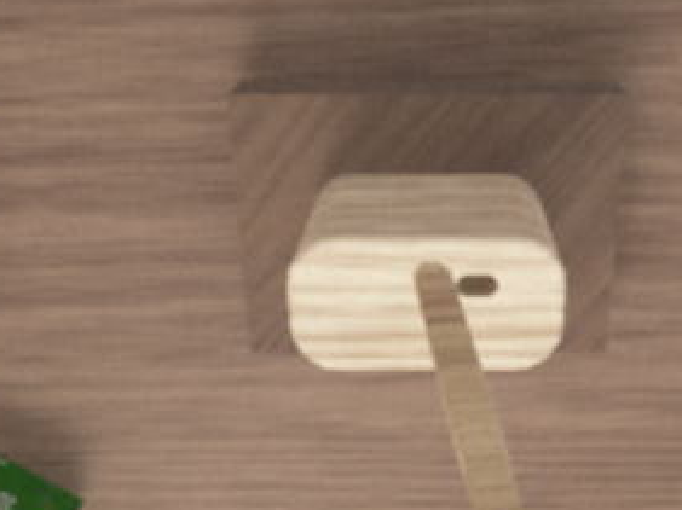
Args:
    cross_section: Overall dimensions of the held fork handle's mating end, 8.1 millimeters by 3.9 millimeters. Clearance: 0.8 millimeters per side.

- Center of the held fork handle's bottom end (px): (429, 266)
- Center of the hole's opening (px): (477, 285)
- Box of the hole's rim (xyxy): [456, 274, 498, 297]
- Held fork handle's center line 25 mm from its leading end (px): (446, 325)
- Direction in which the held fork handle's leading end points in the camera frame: [-0.13, -0.53, 0.84]
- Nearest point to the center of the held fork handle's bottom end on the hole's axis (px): (479, 305)
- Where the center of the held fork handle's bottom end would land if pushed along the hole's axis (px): (430, 248)
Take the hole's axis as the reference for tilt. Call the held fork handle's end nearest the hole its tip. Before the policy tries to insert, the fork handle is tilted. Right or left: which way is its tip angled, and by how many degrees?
Left, 6.9 degrees
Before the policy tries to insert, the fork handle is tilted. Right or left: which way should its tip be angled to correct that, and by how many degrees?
Right, 6.9 degrees
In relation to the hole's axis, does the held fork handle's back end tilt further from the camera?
Yes
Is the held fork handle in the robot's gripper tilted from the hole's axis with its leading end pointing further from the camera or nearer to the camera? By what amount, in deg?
Nearer, 7.0°
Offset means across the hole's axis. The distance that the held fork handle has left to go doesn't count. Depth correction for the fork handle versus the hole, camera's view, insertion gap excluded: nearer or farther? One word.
farther
